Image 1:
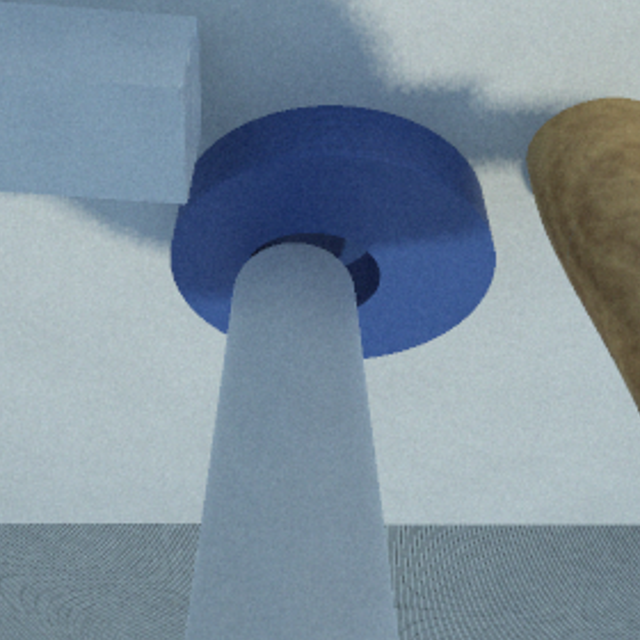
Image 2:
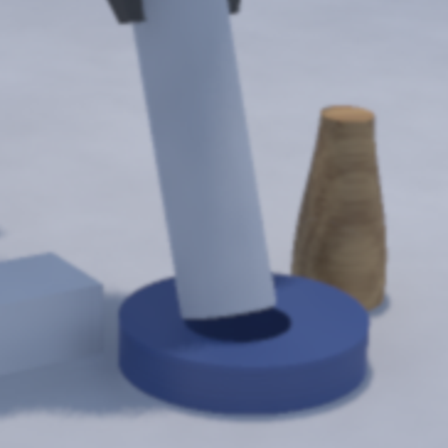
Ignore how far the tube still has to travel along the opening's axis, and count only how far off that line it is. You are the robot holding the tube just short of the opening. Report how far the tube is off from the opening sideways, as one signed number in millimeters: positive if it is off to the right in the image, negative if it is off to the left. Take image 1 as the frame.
-4.0 mm
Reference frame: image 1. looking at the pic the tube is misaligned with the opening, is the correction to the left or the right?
to the right
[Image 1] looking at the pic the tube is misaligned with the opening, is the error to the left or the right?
to the left
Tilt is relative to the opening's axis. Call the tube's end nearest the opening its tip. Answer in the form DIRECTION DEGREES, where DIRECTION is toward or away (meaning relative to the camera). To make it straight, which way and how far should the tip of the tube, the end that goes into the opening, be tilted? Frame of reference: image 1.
toward 20
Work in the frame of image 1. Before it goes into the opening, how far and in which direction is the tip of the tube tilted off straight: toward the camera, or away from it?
20° away from the camera
